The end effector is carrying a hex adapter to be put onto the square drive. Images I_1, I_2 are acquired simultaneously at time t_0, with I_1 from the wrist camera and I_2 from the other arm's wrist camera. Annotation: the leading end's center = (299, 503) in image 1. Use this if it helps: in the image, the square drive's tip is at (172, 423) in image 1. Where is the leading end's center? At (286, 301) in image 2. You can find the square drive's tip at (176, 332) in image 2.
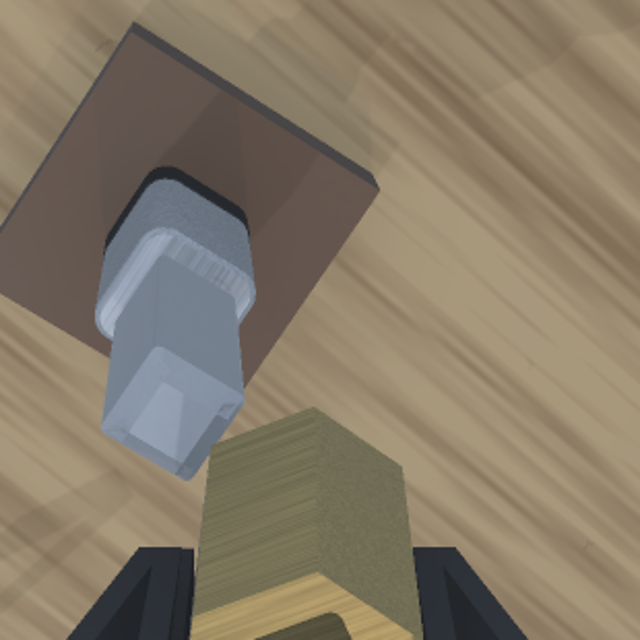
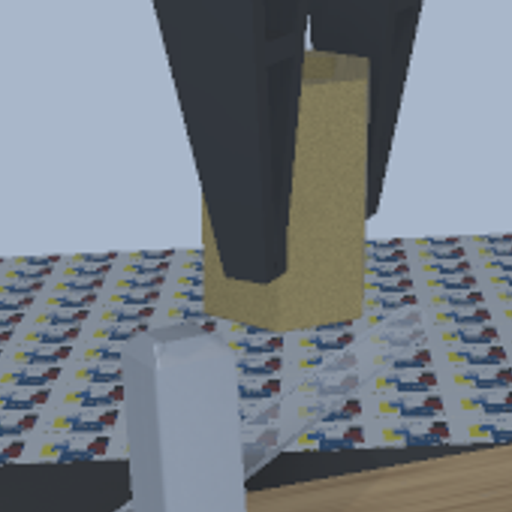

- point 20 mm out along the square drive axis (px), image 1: (170, 526)
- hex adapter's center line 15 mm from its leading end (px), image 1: (300, 602)
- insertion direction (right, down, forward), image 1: [-0.07, -0.22, 0.97]
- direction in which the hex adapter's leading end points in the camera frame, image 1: [0.00, -0.31, 0.95]
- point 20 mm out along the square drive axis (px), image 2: (161, 141)
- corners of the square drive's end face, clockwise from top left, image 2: (126, 331), (193, 318), (226, 334), (157, 347)
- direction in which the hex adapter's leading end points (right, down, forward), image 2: [0.00, 0.92, 0.39]
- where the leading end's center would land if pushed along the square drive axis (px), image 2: (286, 311)
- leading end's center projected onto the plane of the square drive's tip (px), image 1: (299, 497)
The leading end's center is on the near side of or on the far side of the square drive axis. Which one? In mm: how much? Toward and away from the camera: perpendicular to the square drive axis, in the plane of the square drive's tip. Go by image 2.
far side, 5.8 mm
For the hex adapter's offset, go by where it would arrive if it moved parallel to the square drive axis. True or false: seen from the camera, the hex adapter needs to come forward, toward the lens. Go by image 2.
True
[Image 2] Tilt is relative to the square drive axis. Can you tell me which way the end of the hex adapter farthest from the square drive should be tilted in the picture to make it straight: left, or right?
Left
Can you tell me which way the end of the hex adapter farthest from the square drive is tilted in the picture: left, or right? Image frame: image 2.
Right
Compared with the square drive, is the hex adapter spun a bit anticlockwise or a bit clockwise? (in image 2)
clockwise
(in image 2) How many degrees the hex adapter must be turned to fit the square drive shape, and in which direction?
33° counterclockwise
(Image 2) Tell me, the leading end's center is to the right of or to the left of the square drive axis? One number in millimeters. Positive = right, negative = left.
+11.8
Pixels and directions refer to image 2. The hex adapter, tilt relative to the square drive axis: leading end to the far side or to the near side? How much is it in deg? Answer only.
far side, 6°
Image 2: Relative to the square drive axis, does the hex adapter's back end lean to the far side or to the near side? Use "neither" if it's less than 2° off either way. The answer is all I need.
near side
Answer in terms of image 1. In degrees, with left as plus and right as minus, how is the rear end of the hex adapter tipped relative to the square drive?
+4°
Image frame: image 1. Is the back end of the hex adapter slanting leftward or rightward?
It slants leftward.
